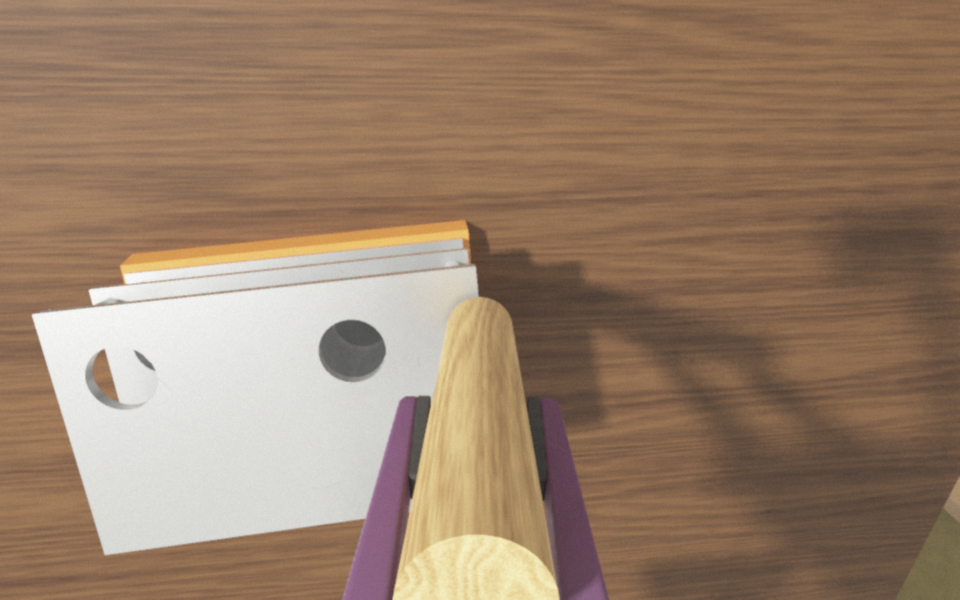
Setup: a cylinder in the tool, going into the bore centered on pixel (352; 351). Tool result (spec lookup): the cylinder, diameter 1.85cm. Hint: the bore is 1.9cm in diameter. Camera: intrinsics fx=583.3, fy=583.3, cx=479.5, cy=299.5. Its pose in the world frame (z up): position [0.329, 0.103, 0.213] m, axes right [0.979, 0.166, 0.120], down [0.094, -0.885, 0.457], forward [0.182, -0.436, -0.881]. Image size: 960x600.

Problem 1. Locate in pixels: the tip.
(479, 328)

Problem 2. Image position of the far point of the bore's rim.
(353, 382)

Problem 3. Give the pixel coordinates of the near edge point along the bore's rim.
(351, 319)

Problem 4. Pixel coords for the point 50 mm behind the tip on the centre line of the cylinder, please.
(478, 403)

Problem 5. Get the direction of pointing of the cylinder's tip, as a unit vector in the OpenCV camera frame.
[0.00, -0.25, 0.97]

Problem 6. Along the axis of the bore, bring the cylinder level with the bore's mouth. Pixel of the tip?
(478, 325)

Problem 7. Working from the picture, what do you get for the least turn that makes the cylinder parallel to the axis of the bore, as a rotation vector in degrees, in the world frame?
[-1, 6, -1]

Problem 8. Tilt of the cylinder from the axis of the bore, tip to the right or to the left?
right

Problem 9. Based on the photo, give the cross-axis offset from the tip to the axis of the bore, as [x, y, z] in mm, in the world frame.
[-34.8, -11.6, 0.7]

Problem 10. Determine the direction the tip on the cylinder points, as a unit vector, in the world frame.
[0.16, -0.20, -0.97]

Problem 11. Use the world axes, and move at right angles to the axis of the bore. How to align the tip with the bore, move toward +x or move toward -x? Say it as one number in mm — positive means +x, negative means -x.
-35

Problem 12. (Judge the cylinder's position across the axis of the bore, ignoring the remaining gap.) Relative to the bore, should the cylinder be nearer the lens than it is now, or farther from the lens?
Farther

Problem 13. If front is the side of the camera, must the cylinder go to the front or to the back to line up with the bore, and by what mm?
To the back, 8 mm.

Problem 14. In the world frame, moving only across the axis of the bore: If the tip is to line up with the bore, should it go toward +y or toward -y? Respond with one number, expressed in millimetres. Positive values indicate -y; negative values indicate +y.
12
